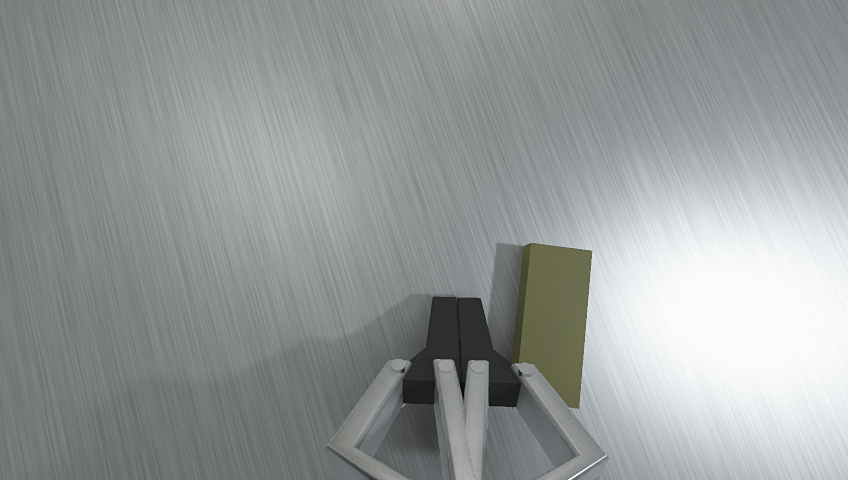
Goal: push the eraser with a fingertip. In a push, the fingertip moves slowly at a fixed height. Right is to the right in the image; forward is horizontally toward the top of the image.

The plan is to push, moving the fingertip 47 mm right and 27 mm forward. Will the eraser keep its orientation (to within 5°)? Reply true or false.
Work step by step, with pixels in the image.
The push goes from (456, 308) to (569, 242).
In the image, it goes mostly right.
The center of mass is at (549, 322).
The push's line passes above the center of mass.
Pushing right, above the center of mass, turns it clockwise.
Answer: false
